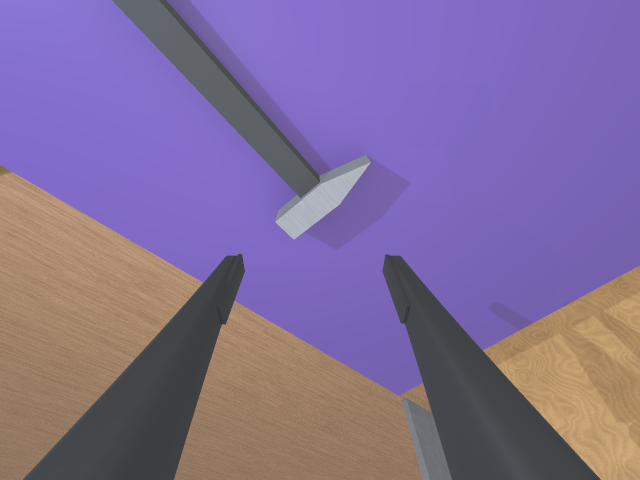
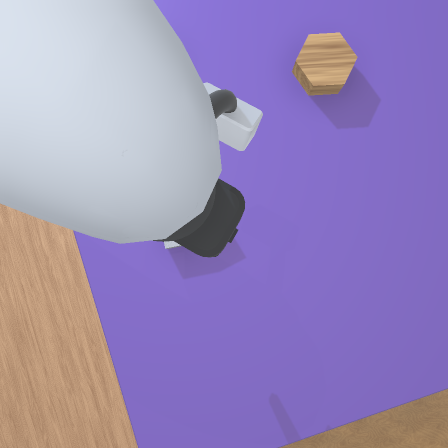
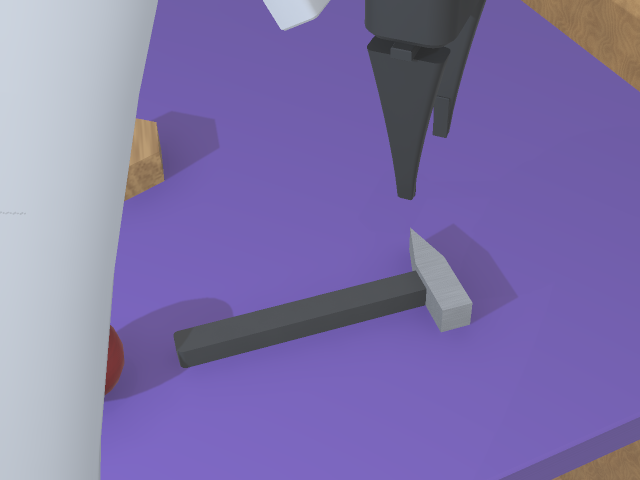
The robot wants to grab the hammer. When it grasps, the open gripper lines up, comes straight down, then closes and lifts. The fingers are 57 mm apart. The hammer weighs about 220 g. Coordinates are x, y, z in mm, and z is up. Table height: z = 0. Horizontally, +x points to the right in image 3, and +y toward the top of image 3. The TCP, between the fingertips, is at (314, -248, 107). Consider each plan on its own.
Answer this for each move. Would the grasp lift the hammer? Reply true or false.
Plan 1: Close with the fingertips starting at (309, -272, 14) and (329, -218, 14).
true
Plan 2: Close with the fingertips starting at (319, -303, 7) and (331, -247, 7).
false
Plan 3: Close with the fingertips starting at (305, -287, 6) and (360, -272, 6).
true
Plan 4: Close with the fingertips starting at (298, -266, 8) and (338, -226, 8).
false
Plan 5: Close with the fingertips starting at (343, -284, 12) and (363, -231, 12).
false
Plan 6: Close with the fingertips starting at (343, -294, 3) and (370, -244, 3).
false
